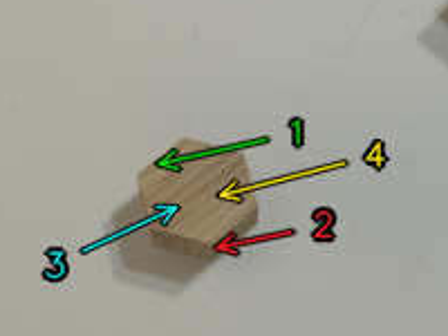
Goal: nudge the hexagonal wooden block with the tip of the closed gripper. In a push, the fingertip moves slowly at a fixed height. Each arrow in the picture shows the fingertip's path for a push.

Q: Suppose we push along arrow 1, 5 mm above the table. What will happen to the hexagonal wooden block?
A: It slides, and turns counterclockwise by about 55° (seen from above).
